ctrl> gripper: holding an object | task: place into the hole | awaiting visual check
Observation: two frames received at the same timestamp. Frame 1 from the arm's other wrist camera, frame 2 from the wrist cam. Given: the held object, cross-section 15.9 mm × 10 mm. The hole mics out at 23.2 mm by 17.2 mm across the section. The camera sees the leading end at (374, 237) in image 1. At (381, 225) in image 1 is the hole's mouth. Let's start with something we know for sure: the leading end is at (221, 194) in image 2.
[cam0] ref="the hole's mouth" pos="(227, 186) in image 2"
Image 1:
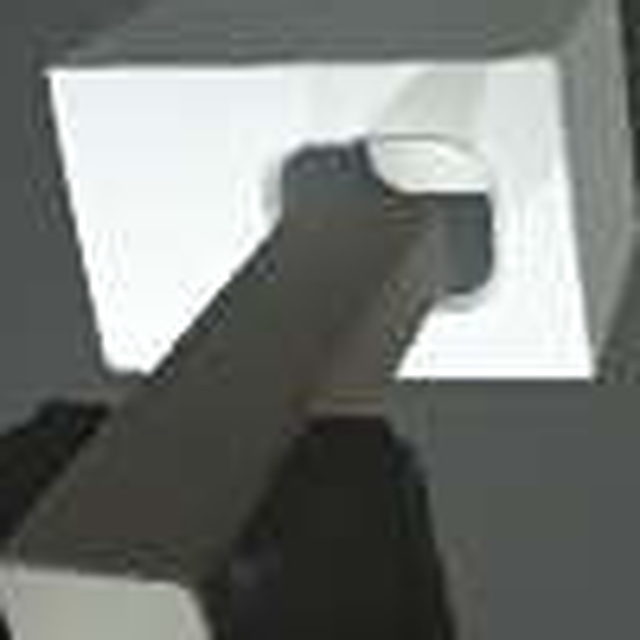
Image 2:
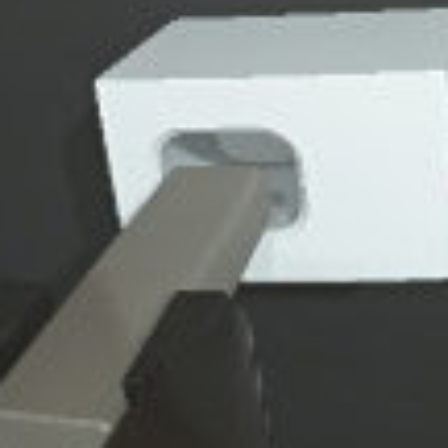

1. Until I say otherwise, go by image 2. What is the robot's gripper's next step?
It's lined up and straight, so guide it straight in.
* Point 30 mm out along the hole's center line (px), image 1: (286, 360)
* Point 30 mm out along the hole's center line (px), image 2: (168, 276)
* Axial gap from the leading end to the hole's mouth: 3.1 mm
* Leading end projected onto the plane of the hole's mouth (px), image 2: (226, 186)
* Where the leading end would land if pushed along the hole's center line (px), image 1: (382, 225)
